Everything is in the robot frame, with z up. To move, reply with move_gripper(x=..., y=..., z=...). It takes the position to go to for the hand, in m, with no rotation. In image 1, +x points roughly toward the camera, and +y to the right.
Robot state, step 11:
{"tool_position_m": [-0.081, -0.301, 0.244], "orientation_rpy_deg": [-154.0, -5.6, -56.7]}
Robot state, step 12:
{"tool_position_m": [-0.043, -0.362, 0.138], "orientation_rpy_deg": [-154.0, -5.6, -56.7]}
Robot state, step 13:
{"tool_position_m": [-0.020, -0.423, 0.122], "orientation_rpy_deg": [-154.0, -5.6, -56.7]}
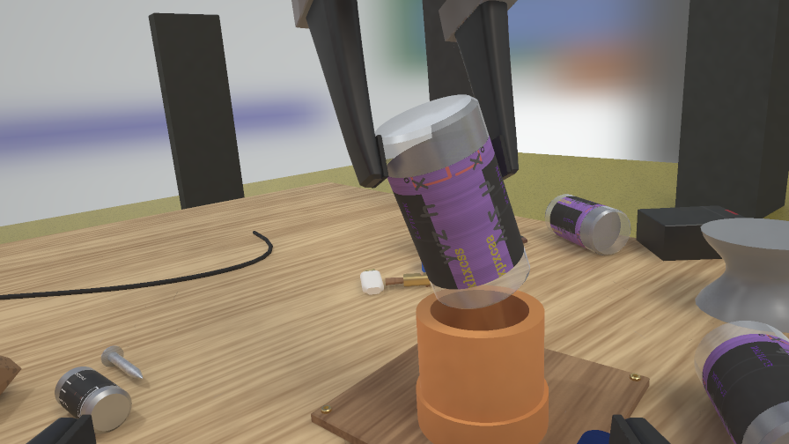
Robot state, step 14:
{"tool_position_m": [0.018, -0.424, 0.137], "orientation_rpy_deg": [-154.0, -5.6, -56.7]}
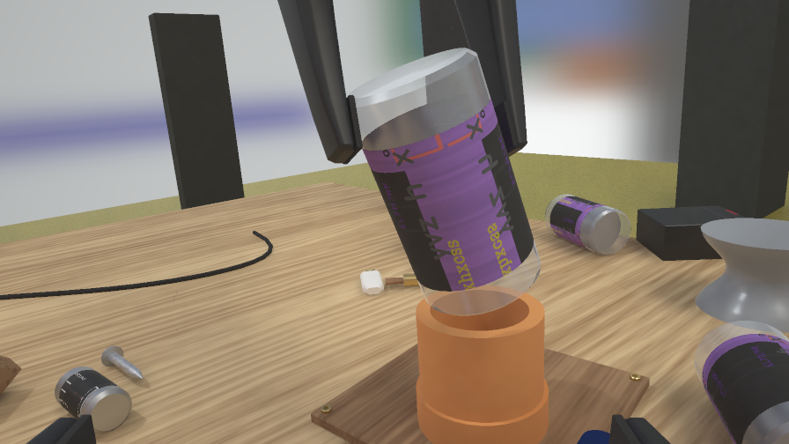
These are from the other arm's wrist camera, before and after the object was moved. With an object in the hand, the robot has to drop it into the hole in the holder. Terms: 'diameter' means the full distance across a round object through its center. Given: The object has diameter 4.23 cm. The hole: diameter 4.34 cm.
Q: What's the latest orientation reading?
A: [-154.0, -5.6, -56.7]
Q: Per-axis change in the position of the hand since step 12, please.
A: [0.061, -0.062, -0.001]
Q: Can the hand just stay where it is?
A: move_gripper(x=0.018, y=-0.424, z=0.137)
